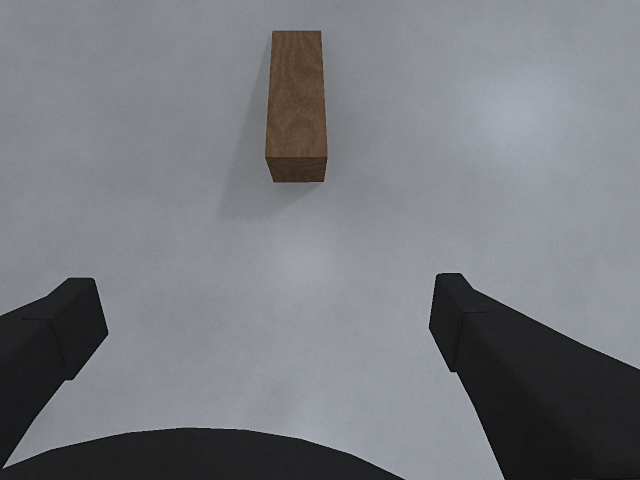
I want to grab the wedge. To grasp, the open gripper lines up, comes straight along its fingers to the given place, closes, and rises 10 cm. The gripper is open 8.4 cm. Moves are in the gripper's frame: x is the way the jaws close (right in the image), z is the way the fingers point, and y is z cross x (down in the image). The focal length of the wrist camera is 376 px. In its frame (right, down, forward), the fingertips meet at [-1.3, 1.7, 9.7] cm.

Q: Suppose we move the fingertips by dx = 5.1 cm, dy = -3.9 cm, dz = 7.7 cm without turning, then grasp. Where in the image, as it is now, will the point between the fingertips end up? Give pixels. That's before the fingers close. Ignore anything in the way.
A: [406, 116]

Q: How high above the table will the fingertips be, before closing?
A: 1.7 cm

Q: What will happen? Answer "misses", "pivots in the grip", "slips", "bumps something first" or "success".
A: bumps something first

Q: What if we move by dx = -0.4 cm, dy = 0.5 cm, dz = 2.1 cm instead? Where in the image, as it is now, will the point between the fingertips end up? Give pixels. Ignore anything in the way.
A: [263, 281]

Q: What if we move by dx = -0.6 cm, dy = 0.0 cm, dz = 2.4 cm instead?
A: [258, 262]

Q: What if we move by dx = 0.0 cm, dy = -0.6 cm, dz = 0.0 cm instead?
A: [268, 283]

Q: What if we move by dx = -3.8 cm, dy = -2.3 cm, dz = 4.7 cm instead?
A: [167, 173]

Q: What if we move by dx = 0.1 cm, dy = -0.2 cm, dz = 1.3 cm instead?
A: [278, 272]
